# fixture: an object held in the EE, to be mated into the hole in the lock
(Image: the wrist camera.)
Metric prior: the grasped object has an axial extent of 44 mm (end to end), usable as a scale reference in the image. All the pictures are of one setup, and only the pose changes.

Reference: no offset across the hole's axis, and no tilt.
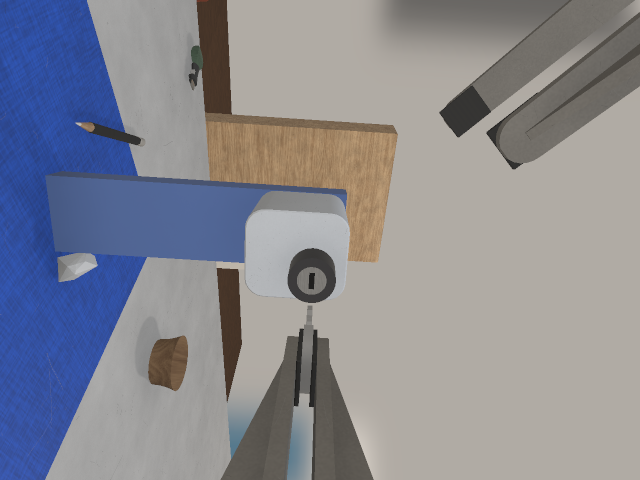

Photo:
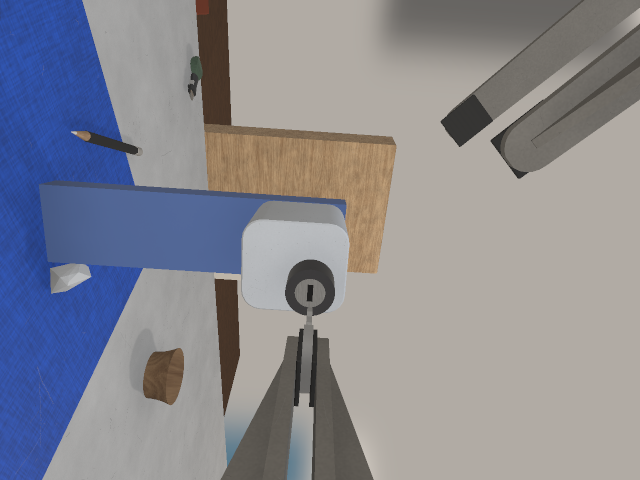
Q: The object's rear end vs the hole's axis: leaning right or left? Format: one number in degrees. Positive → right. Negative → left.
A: 0

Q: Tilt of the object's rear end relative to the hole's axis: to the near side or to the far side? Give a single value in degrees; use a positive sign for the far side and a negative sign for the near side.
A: 0
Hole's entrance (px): [310, 293]
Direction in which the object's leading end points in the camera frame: [0.00, -0.28, 0.96]

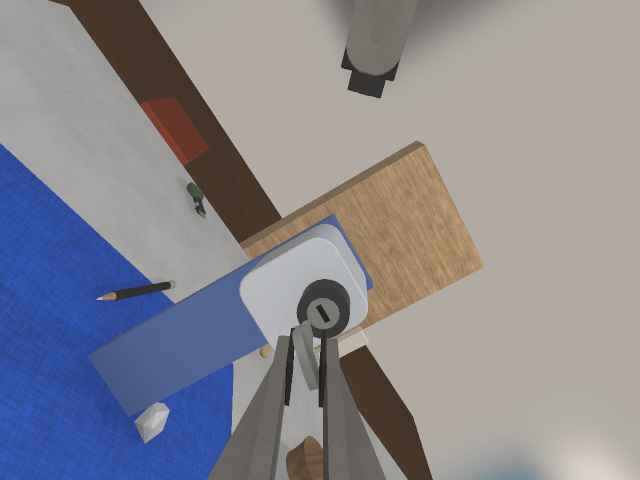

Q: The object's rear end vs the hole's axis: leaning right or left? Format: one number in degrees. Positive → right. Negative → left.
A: 5

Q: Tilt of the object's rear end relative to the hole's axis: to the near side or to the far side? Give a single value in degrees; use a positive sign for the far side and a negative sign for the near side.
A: -5
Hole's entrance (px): [323, 313]
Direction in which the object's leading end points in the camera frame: [-0.02, -0.10, 0.99]

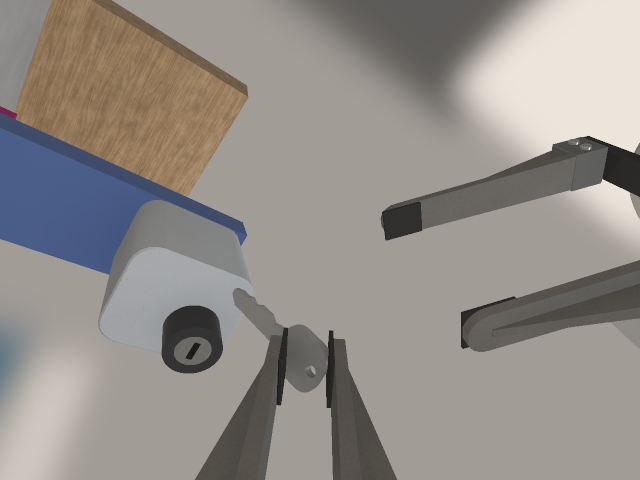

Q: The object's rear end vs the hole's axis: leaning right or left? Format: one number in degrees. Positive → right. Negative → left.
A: 29

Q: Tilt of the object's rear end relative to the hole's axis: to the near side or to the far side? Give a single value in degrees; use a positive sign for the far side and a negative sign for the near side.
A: 19
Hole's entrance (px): [193, 351]
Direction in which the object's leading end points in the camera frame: [-0.70, -0.57, 0.44]

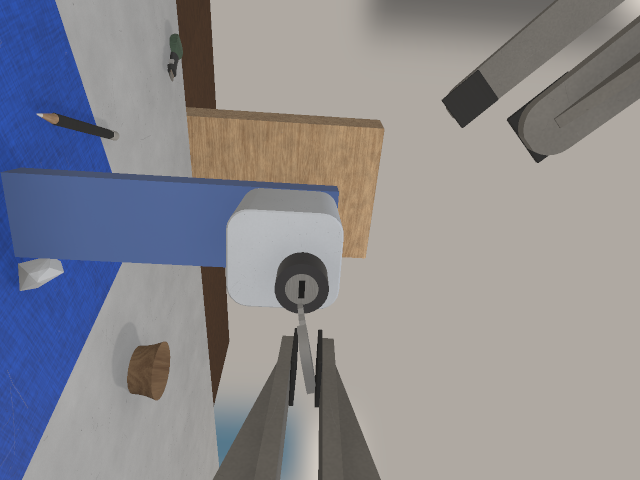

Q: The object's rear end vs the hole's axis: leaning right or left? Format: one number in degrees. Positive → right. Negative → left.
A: 4

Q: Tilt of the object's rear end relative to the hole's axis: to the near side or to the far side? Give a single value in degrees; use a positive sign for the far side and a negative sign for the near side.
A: 1
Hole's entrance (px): [301, 289]
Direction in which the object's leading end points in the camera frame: [-0.10, -0.33, 0.94]

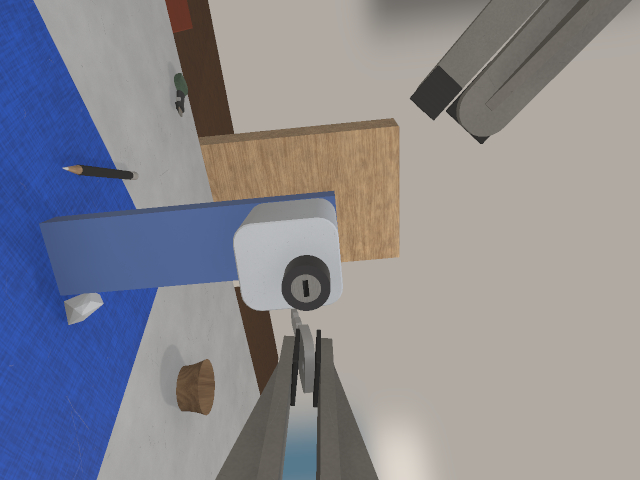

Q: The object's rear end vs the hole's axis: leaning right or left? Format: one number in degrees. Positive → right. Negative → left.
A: 10

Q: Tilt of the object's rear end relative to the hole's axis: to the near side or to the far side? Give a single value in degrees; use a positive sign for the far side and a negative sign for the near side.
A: -3
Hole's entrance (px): [305, 288]
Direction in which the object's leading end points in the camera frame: [-0.17, -0.26, 0.95]

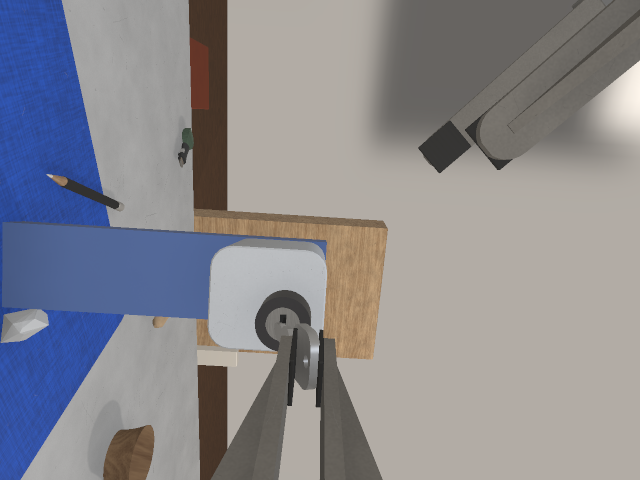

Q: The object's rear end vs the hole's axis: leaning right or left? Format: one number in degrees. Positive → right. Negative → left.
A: 19
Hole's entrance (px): [282, 324]
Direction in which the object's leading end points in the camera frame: [-0.35, -0.08, 0.93]

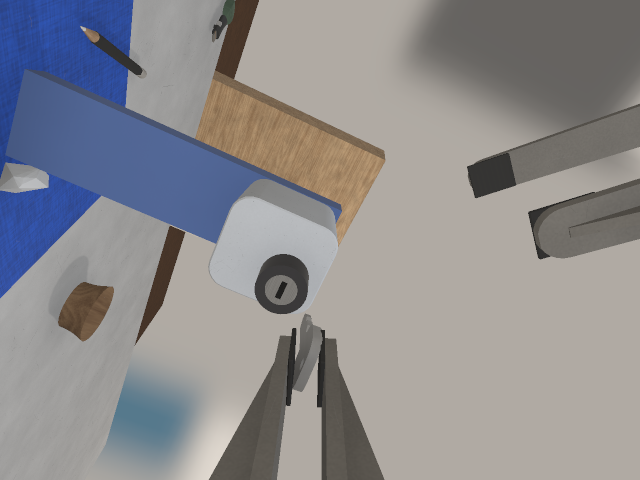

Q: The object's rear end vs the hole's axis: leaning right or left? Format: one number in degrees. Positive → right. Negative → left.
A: 1

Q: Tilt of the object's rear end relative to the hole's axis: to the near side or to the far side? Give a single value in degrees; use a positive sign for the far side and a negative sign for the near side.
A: -7
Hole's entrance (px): [281, 290]
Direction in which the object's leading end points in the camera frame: [-0.03, -0.19, 0.98]
